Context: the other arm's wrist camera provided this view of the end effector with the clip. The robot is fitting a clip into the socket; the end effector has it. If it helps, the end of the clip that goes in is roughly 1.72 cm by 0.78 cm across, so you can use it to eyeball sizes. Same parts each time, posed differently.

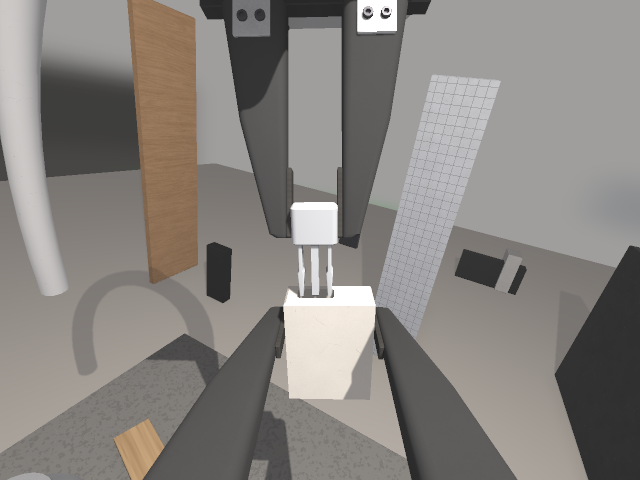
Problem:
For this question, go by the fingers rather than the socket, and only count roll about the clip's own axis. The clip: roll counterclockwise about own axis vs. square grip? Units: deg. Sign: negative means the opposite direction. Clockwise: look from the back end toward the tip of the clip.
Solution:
0.0
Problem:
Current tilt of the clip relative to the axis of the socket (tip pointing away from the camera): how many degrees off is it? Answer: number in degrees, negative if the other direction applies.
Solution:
0.0
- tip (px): [315, 292]
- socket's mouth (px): [315, 293]
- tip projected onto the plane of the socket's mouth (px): [315, 293]

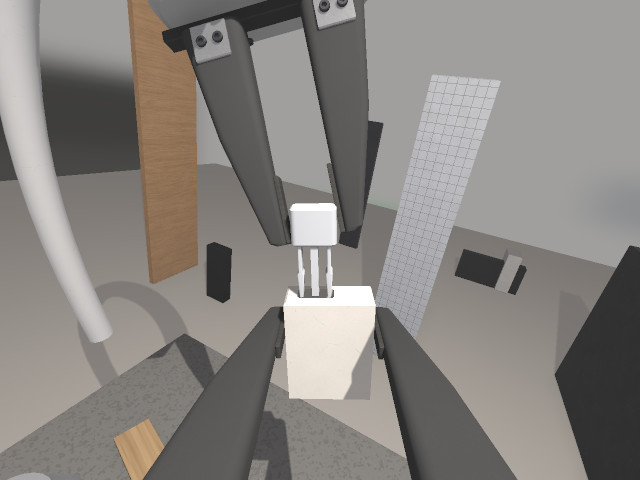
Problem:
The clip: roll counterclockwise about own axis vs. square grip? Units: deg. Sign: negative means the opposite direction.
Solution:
0.0
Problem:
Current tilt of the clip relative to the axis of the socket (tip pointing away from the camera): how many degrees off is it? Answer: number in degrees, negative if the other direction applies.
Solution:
0.0
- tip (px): [315, 292]
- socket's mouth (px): [315, 293]
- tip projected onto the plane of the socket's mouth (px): [315, 293]

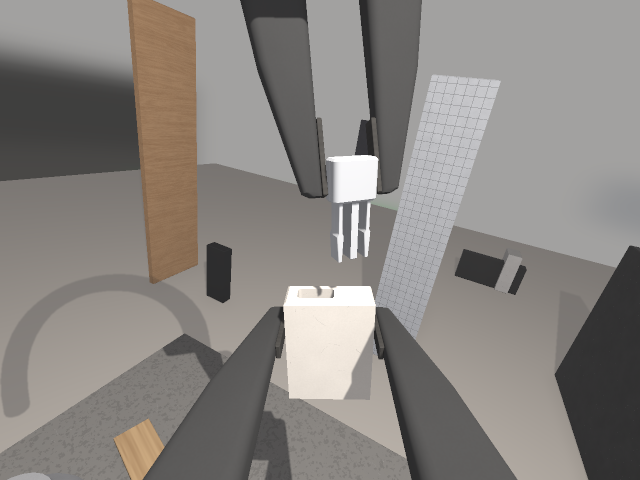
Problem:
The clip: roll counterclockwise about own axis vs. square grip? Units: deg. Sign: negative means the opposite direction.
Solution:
+11.7
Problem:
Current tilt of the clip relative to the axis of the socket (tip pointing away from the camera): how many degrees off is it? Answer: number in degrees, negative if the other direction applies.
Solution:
+0.7
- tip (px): [349, 256]
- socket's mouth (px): [315, 293]
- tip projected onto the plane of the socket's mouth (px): [348, 296]

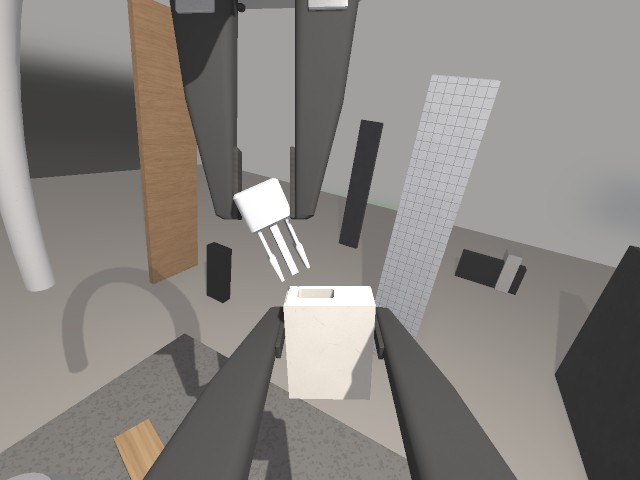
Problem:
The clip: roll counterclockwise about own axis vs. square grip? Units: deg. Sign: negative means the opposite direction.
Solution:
+20.6
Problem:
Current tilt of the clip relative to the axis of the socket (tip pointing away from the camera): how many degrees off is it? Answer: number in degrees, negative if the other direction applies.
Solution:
-1.5
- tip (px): [294, 272]
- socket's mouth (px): [315, 293]
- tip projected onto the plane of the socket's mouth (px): [295, 293]
